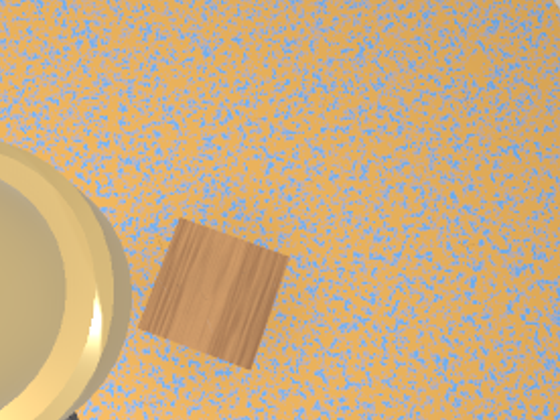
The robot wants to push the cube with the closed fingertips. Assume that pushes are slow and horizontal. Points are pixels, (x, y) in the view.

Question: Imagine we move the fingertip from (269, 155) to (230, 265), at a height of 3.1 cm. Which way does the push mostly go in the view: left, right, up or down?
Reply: down

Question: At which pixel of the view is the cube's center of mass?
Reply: (215, 294)

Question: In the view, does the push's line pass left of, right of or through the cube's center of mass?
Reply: Through it

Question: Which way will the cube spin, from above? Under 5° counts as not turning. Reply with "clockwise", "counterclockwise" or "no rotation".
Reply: no rotation
